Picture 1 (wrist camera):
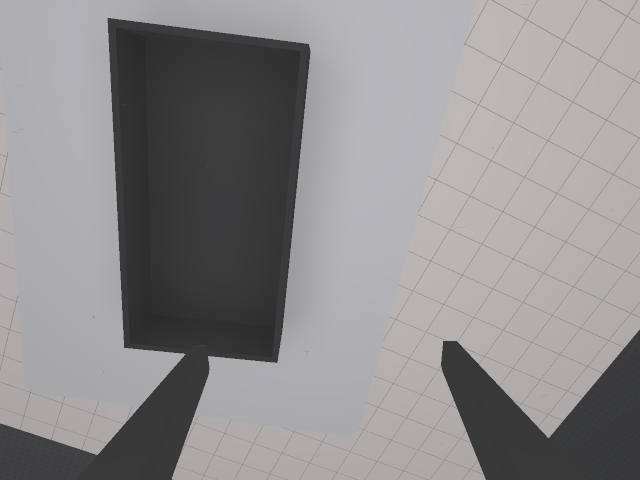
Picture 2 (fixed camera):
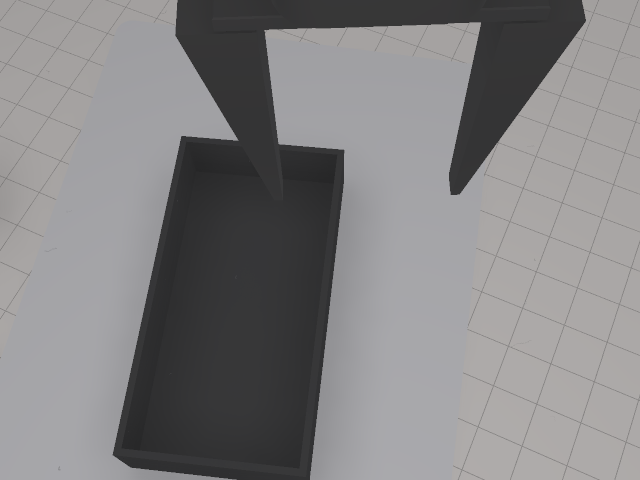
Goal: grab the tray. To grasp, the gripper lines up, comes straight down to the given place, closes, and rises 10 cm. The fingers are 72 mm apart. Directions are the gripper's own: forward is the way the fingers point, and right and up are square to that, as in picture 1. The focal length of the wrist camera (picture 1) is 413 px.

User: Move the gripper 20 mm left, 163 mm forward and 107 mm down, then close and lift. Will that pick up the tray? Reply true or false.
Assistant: false

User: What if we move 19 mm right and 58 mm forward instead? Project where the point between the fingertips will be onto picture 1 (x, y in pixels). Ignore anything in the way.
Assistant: (365, 274)

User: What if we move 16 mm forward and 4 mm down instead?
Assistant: (324, 337)
